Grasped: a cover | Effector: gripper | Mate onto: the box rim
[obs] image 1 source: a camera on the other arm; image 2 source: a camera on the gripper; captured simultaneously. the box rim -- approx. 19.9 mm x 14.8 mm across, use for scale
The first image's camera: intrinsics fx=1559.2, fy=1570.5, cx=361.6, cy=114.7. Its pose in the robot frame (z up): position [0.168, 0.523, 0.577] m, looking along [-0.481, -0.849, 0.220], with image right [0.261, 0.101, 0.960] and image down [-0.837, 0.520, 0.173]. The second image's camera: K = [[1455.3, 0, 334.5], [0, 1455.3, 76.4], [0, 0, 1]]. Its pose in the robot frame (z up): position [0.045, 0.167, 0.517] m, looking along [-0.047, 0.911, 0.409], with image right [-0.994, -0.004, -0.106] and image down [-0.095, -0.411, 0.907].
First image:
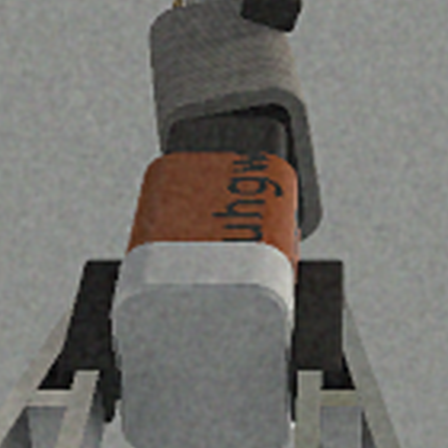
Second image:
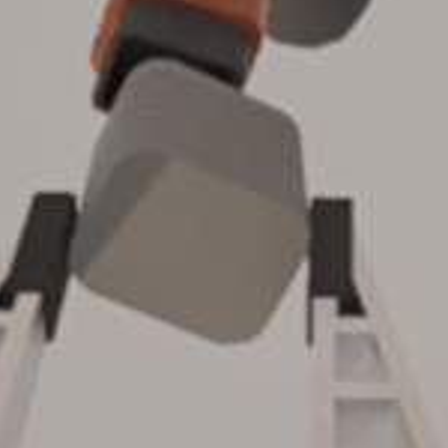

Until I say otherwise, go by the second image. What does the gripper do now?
Swing the cover's rear end 2.1° left and 9.0° away from the camera, pivoting on its leading end. Turn it 6.7° counterclockwise, as seen from its rear end. Move the cover 5 mm left and 2 mm toward the camera. Then slide it straight on.
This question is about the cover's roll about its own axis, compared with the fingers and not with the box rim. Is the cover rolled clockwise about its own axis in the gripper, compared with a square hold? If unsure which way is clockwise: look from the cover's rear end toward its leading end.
Yes
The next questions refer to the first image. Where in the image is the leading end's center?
(242,175)
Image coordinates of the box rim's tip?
(229,185)
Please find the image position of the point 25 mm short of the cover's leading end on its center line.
(226,89)
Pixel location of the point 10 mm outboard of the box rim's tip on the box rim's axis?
(235,145)
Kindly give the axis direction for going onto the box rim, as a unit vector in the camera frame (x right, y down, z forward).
[0.00, 0.50, -0.87]
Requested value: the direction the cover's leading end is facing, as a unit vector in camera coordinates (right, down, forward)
[0.16, 0.48, -0.86]
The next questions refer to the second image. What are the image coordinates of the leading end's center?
(197,147)
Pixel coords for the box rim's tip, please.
(168,88)
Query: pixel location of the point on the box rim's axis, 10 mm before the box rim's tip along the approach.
(160,126)
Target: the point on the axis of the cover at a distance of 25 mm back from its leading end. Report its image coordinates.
(191,234)
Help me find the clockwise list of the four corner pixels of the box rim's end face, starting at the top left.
(116,23), (250,69), (217,150), (86,108)
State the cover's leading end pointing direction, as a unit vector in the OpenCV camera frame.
[-0.06, -0.37, 0.93]
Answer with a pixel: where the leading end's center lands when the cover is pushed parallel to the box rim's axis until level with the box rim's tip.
(204,104)
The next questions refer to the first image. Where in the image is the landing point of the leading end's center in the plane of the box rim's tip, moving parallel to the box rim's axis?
(236,222)
